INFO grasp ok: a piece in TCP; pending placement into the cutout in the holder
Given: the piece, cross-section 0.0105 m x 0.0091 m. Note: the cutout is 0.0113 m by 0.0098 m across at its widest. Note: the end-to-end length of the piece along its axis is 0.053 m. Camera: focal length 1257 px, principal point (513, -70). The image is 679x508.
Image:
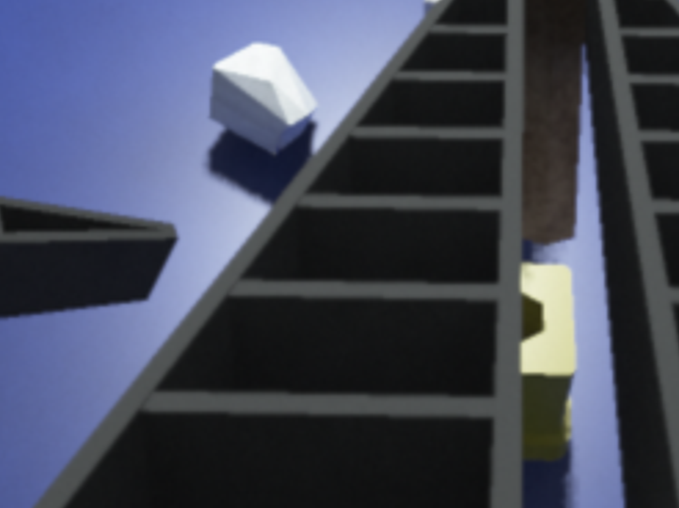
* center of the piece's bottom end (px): (544, 230)
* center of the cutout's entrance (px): (517, 316)
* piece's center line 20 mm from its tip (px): (549, 107)
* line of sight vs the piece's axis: 62°
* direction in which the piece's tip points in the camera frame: [-0.03, 0.97, 0.25]
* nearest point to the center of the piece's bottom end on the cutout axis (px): (541, 169)
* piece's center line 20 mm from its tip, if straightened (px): (559, 148)
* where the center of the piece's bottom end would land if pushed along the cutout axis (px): (519, 374)

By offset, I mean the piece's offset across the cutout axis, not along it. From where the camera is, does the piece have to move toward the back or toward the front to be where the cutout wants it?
back

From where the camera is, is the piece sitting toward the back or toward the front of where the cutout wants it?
front

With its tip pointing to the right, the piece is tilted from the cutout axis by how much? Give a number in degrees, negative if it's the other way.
7

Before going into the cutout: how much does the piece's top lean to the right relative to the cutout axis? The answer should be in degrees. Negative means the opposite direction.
-7

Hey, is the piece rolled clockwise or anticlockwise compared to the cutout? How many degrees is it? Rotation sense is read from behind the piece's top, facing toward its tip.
3° clockwise

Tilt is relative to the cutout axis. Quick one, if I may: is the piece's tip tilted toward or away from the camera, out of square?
Toward
